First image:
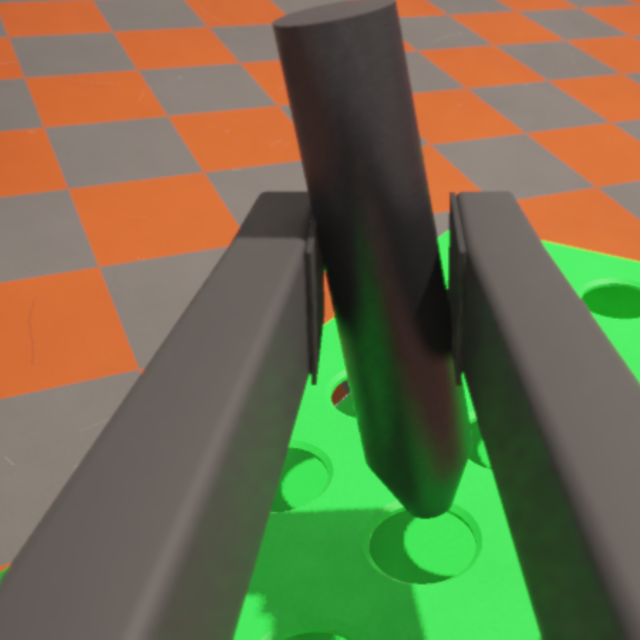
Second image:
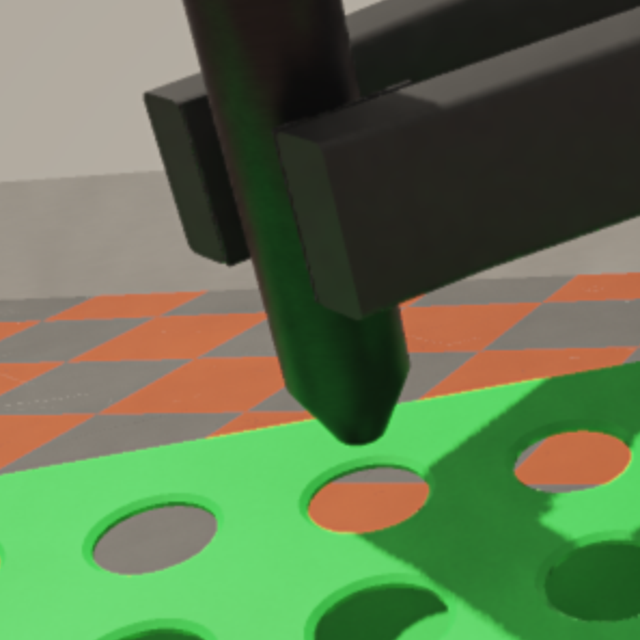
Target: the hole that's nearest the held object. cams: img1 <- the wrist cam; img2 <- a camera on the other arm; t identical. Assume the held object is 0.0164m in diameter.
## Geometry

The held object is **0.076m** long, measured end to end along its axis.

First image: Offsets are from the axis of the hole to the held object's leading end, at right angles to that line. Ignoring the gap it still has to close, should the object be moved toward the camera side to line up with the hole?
No
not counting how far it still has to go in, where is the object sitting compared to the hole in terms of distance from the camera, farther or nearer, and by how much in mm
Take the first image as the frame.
nearer, 2 mm
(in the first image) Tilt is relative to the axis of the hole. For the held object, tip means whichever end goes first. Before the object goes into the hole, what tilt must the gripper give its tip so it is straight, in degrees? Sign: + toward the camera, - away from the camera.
-3°
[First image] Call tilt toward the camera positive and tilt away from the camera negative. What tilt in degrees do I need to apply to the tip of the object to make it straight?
-3°
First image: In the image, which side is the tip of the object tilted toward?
Right
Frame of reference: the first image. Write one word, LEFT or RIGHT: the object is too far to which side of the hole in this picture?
RIGHT
